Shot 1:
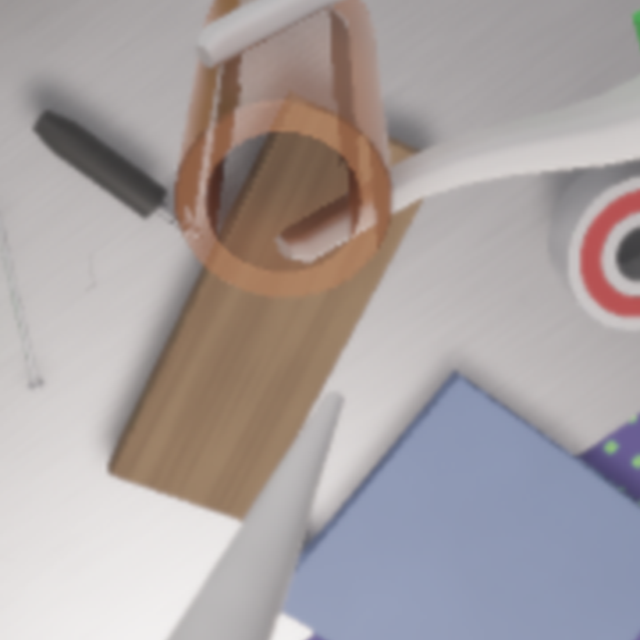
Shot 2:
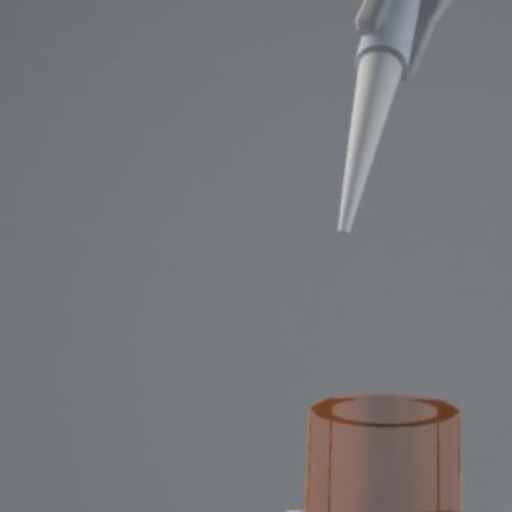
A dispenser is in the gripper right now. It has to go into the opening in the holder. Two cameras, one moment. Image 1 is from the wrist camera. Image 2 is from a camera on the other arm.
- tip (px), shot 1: [334, 399]
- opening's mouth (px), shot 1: [283, 203]
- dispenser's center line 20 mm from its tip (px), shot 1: [278, 520]
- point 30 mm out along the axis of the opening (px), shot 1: [277, 344]
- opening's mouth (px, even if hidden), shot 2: [384, 412]
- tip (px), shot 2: [343, 233]
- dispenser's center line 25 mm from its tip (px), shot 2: [364, 137]
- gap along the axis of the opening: 29.6 mm
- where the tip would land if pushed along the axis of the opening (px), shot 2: [335, 406]
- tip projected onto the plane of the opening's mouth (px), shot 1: [331, 253]
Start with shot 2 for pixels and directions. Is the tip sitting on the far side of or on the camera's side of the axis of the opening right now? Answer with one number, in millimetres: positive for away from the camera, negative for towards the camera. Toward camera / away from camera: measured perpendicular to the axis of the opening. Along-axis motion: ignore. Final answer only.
-2.6
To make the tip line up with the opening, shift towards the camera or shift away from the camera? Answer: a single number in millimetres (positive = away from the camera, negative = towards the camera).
+2.6
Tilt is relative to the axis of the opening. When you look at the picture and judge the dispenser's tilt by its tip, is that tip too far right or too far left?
The tip is too far left.
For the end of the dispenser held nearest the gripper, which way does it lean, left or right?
right
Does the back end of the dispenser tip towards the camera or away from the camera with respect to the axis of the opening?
away
